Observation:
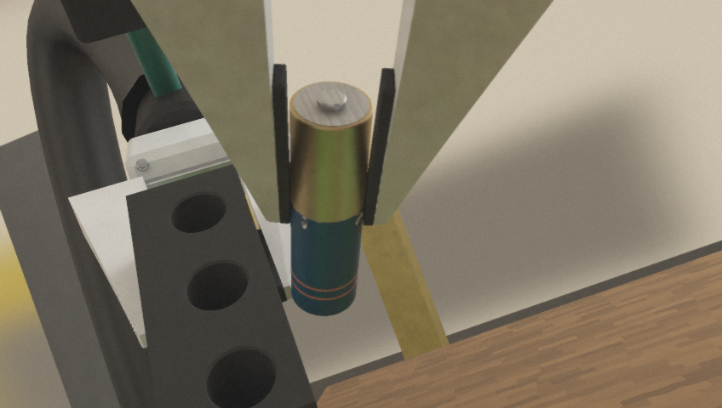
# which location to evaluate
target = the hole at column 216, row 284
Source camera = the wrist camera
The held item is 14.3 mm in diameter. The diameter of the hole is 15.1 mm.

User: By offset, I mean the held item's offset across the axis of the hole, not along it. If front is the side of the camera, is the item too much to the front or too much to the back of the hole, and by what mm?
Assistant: Too much to the front, 20.0 mm.

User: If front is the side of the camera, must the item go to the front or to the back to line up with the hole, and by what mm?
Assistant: To the back, 20.0 mm.

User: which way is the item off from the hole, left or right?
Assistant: right

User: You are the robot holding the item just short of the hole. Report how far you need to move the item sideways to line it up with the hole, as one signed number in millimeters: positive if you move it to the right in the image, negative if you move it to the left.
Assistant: -22.9 mm

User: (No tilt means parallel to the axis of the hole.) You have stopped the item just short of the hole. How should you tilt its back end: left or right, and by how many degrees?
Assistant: Left, 9°

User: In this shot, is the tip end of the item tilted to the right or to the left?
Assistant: It's tilted to the left.

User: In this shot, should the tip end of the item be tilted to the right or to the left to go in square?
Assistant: It should be tilted to the right.
